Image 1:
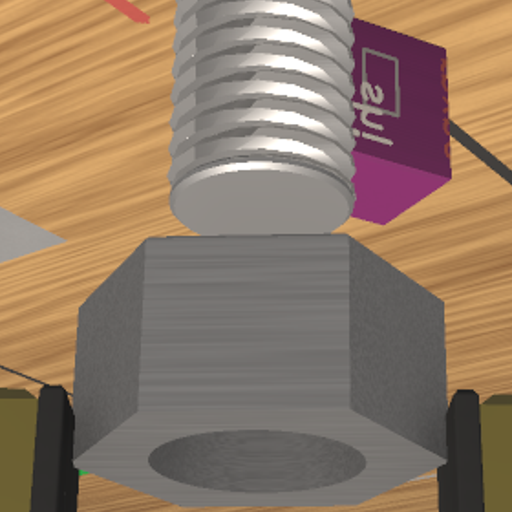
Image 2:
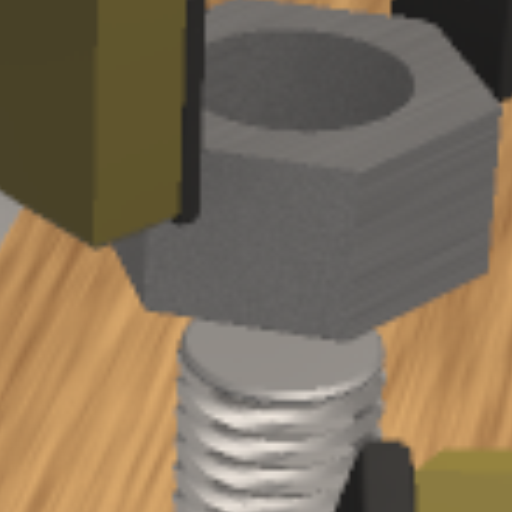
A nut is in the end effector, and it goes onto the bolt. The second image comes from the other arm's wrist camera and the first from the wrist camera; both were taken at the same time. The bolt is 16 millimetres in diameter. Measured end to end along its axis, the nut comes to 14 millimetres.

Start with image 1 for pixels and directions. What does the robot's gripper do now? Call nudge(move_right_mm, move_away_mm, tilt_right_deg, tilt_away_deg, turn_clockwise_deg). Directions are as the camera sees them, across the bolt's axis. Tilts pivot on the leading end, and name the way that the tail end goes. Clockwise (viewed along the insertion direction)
nudge(0.0, 0.0, 0, 0, 0)
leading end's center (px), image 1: [260, 301]
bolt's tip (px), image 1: [261, 210]
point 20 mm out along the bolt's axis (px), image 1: [258, 441]
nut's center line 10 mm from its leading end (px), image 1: [258, 419]
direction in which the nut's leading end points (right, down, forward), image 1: [0.01, -0.92, 0.38]
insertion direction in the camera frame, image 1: [0.01, -0.92, 0.38]
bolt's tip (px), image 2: [282, 341]
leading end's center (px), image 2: [287, 245]
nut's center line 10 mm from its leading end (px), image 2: [294, 124]
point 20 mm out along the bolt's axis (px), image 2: [294, 101]
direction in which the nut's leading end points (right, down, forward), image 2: [0.00, 0.87, 0.49]
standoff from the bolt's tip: 8.2 mm
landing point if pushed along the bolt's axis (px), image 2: [282, 341]
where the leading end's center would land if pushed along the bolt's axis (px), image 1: [261, 210]
